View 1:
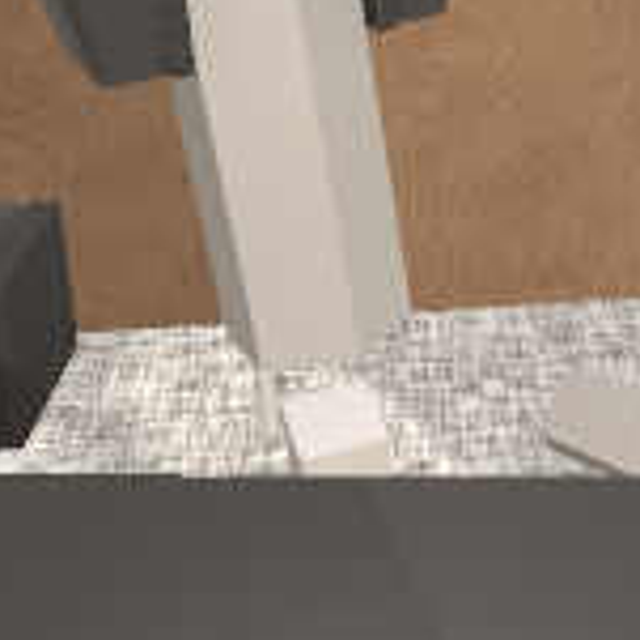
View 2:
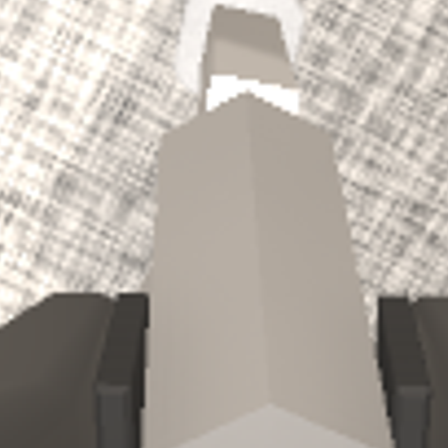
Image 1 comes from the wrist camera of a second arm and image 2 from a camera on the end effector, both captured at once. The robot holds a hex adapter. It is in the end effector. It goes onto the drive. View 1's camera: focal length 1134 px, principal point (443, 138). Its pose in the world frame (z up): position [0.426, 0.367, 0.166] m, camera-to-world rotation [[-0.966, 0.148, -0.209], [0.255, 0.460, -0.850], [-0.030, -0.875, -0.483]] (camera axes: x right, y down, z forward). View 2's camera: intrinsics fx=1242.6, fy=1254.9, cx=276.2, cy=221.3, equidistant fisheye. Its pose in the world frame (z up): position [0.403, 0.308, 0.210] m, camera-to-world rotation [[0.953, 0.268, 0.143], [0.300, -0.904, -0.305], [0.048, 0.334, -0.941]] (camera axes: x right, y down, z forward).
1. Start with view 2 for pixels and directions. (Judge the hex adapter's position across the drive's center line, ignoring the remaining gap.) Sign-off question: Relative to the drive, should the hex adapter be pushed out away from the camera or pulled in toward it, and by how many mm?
In toward the camera, 2.4 mm
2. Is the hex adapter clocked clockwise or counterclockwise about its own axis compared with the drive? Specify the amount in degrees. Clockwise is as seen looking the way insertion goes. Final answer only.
Counterclockwise, 12°
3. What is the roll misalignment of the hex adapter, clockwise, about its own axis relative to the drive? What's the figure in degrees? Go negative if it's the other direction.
-12
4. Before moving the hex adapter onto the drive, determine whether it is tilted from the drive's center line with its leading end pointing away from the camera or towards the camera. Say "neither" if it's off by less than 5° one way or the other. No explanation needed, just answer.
Towards
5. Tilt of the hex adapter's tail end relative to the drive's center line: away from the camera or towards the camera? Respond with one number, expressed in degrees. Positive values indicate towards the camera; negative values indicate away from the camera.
-11
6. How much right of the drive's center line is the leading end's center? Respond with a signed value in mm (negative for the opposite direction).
-0.7
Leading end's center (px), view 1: (319, 326)
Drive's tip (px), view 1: (334, 418)
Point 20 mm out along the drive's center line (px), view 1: (318, 260)
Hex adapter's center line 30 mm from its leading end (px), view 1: (265, 44)
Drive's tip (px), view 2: (247, 125)
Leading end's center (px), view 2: (245, 177)
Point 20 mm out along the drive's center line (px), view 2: (253, 184)
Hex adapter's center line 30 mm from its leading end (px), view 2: (257, 360)
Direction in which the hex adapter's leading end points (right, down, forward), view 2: [-0.05, -0.50, 0.86]
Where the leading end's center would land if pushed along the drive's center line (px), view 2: (243, 148)
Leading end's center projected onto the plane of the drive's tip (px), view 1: (327, 403)
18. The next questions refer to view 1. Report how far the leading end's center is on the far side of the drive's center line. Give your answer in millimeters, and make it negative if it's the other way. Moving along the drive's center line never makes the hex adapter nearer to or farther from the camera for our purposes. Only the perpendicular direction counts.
2.4
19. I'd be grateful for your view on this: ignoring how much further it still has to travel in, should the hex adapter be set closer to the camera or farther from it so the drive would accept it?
closer
